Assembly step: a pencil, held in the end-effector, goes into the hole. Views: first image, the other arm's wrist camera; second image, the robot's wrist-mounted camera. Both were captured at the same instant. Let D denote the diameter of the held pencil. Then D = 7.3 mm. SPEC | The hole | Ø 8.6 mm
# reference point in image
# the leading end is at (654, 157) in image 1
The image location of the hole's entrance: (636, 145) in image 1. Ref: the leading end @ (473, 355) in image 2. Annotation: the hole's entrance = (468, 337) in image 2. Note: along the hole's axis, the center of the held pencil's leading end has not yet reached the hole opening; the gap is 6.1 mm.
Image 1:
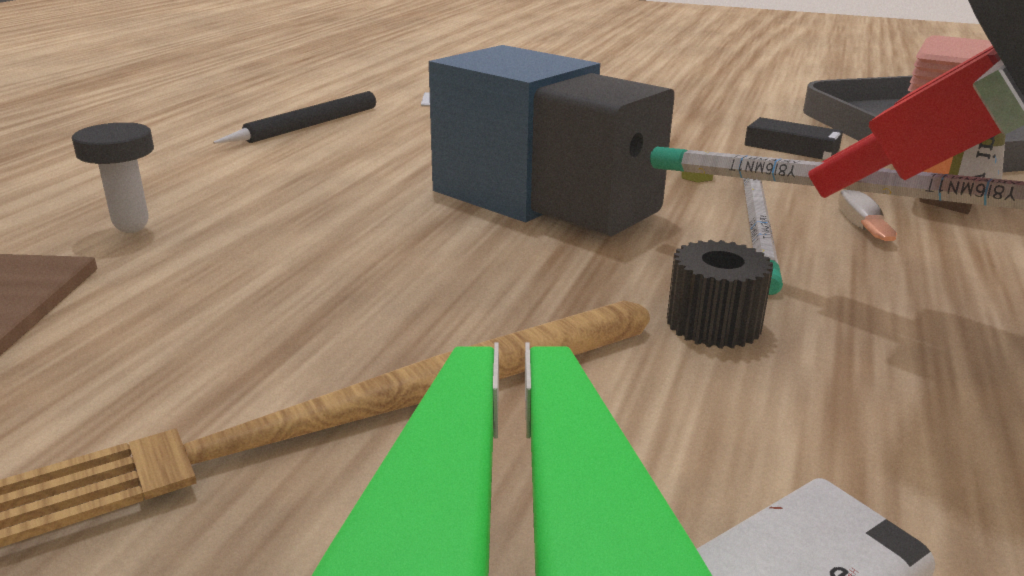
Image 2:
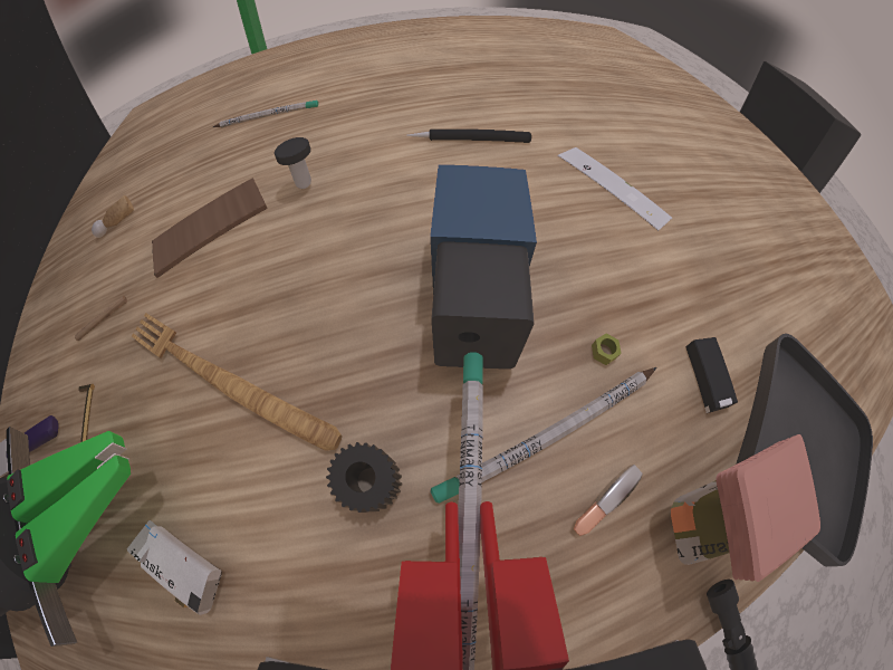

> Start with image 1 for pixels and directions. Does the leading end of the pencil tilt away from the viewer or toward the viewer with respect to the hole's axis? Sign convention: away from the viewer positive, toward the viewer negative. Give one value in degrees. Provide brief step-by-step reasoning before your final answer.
Leading end at (654, 157)
50 mm back along its center line: (797, 172)
If it were straight, that would be at (795, 193)
The difference has a component of 2.7 px toward the viewer
At about 1.12 px/mm, that's 2.7 / 1.12 = 2.4 mm
Its back end leans asin(2.4 / 50) = 3° that way, so its leading end points away from the viewer
So: 3

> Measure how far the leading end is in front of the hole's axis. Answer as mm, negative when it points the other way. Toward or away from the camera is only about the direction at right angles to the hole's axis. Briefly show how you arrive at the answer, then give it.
Image 1: leading end at (654, 157), hole at (636, 145)
Image 2: leading end at (473, 355), hole at (468, 337)
Let g be the gap along the axis, d the offset away from image 1's camera, and s the offset downward in image 1
s ≈ 2.5 mm
In image 1 it looks 6.8 mm out along the axis: 0.87 g + 0.5 d = 6.8
In image 2 it looks 1.9 mm across the axis (right is positive): 0.92 d - 0.39 s = 1.9
Solving: g = 6.0 mm, d = 3.1 mm
So: -3.1

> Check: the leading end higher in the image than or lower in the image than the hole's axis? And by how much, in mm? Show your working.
Leading end at (654, 157), hole at (636, 145)
Gap along the axis ≈ 6.1 mm
Pushed straight in, it lands at (638, 153)
Its miss has a component of 7.5 px toward the bottom of the picture
Scale that way ≈ 2.99 px/mm
Offset = 7.5 / 2.99 = 2.5 mm
So: 2.5 mm lower

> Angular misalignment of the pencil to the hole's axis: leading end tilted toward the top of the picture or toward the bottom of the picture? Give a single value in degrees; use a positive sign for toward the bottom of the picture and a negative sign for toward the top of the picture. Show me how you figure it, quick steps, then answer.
Leading end at (654, 157)
50 mm back along its center line: (797, 172)
If it were straight, that would be at (795, 193)
The difference has a component of 21.0 px toward the top of the picture
At about 3.38 px/mm, that's 21.0 / 3.38 = 6.2 mm
Its back end leans asin(6.2 / 50) = 7° that way, so its leading end points toward the bottom of the picture
So: 7
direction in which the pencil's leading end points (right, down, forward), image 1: [-0.76, -0.19, 0.63]
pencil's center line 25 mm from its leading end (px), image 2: (472, 416)
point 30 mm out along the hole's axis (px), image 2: (466, 413)
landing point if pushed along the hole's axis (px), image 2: (473, 341)
